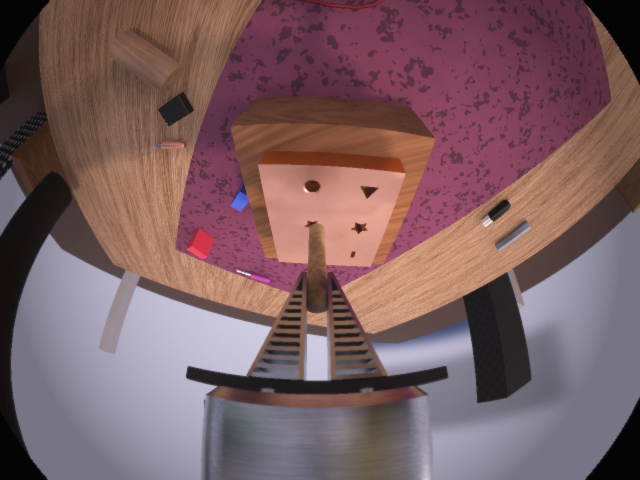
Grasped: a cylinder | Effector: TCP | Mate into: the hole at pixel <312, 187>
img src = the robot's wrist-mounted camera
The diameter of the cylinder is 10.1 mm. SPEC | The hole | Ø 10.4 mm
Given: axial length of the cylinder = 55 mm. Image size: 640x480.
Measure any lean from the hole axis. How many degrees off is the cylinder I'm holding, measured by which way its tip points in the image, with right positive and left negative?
-3°
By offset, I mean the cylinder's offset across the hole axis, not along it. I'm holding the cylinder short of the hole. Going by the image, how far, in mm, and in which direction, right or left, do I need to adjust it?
5.6 mm, left
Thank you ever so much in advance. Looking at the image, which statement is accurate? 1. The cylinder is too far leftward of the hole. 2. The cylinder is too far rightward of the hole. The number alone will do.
2
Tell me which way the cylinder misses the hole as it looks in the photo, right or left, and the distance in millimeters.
Right, 5.6 millimeters
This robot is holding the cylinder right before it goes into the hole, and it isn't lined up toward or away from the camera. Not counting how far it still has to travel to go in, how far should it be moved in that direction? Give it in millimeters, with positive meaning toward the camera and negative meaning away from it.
+12.8 mm
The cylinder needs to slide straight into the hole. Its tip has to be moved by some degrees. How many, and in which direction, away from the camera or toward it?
5 degrees, toward the camera.
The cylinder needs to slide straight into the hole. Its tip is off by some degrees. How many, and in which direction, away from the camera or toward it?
5 degrees, away from the camera.
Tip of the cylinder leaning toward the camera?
No
